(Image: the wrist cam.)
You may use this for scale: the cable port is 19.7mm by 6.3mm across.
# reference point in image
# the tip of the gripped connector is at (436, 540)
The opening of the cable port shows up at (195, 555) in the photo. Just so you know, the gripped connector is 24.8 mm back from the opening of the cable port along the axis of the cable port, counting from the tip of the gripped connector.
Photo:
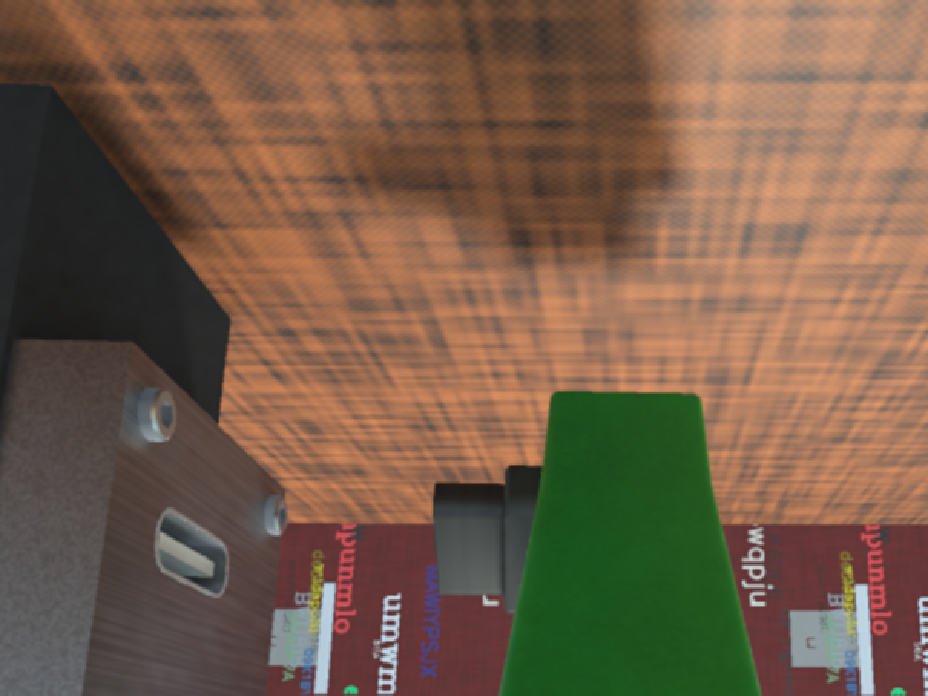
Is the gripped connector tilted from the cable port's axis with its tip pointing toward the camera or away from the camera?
Toward
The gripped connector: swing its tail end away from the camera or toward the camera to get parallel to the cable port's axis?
Toward
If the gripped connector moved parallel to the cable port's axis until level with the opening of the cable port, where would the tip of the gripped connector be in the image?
(255, 538)
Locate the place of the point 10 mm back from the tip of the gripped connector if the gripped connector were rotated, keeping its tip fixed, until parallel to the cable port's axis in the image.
(509, 541)
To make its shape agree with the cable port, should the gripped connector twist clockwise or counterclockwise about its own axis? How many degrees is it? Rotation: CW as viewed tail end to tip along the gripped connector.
Counterclockwise, 31°
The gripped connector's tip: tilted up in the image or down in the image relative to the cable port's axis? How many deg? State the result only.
0°
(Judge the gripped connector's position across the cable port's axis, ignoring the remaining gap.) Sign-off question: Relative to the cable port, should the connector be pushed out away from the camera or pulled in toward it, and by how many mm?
In toward the camera, 20.0 mm
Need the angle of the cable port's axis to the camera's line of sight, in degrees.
68°
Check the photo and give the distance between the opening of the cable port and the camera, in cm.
12.0 cm
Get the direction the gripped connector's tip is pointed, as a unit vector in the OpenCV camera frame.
[-0.99, -0.01, -0.11]
